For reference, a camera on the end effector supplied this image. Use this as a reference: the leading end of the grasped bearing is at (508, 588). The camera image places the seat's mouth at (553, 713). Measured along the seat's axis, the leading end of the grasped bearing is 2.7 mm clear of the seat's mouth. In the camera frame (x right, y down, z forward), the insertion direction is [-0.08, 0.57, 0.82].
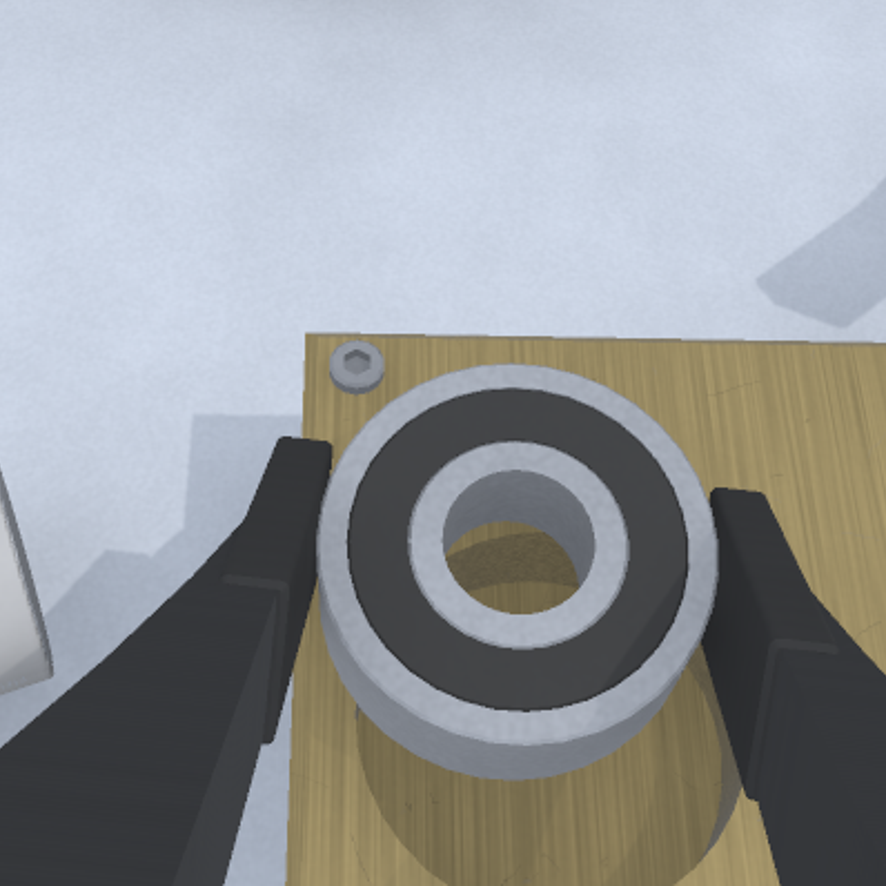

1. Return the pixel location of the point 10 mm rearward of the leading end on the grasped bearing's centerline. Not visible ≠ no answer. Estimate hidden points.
(517, 549)

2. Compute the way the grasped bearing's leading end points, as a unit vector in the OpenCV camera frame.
[-0.07, 0.52, 0.85]

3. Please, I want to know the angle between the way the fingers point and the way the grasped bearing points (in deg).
44 deg

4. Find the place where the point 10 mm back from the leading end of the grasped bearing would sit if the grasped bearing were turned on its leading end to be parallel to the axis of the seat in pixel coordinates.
(518, 543)

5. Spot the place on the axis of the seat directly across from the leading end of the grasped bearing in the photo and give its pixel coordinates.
(556, 703)

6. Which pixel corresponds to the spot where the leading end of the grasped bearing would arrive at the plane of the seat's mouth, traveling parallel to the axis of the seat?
(505, 599)

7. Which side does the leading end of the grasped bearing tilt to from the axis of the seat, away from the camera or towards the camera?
Away

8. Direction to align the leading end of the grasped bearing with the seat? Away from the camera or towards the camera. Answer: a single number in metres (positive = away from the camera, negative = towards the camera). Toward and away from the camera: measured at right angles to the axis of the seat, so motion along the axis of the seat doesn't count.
-0.0093
